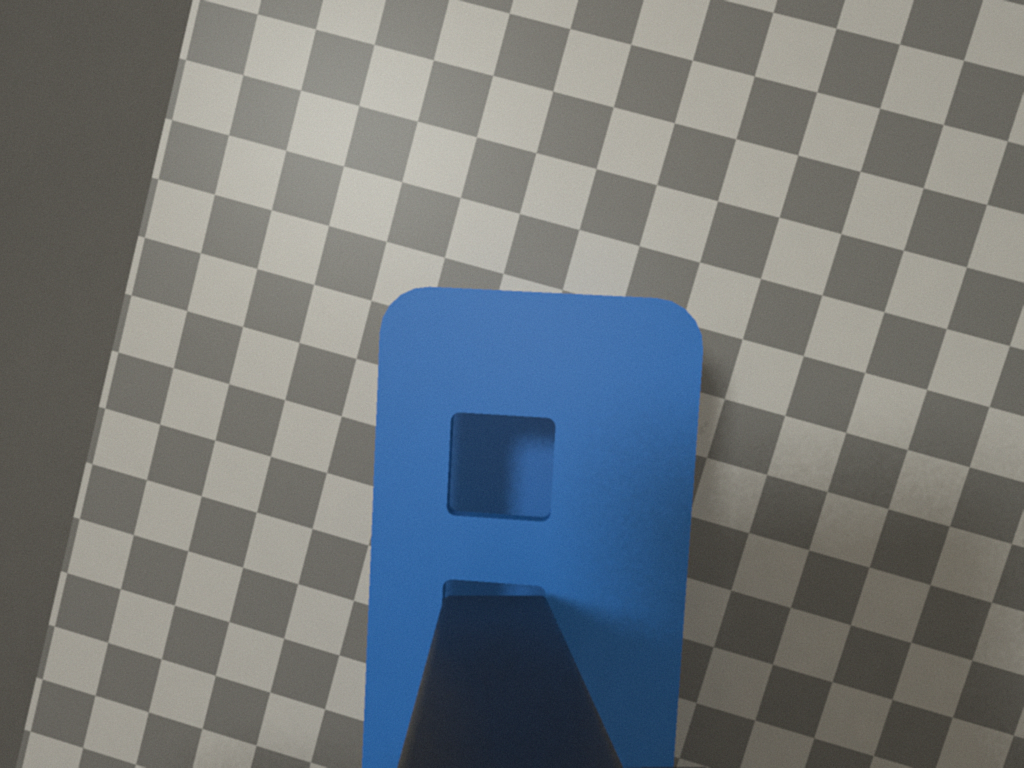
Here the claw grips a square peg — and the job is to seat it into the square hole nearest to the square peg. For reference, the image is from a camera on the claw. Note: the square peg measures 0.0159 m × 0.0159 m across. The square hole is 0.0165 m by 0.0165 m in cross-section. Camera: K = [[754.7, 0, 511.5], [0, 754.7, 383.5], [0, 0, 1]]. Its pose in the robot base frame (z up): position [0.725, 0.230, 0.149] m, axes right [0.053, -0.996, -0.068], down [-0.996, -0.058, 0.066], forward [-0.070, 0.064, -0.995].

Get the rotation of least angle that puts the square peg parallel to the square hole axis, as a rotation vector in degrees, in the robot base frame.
[-6, -10, 0]
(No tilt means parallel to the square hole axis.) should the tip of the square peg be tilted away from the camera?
no
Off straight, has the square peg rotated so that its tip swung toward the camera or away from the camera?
Away from the camera
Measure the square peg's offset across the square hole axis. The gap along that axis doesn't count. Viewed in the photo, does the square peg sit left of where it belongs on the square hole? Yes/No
No
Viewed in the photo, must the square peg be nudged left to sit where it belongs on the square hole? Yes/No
Yes
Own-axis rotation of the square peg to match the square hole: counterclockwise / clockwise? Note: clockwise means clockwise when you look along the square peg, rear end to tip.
clockwise
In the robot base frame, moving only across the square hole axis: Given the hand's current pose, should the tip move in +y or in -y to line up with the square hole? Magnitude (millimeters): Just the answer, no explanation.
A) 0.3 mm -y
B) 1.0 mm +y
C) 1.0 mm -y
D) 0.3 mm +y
B
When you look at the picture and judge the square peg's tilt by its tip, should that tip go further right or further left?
The tip should go further right.
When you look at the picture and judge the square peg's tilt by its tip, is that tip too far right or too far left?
The tip is too far left.
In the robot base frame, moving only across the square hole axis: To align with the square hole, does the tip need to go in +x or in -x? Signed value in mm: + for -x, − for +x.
+0.1
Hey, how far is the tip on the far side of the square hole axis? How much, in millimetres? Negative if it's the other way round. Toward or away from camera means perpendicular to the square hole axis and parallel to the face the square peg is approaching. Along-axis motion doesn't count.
-0.2
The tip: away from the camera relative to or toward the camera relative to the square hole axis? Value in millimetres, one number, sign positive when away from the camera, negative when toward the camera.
-0.2
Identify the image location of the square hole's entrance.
(491, 632)
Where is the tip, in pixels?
(494, 647)
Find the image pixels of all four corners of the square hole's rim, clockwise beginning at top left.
(443, 578), (546, 586), (540, 687), (438, 678)
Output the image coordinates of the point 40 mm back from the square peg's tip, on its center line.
(501, 749)
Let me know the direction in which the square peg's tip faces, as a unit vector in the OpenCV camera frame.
[-0.04, 0.10, 0.99]
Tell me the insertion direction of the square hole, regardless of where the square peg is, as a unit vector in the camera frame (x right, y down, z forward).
[0.07, -0.07, 1.00]
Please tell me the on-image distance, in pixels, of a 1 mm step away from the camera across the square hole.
6.1
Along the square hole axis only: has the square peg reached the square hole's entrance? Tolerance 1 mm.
no
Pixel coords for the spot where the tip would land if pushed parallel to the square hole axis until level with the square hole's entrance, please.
(498, 633)
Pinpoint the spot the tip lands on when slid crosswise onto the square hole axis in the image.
(488, 647)
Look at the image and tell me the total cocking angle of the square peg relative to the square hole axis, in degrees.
11 deg
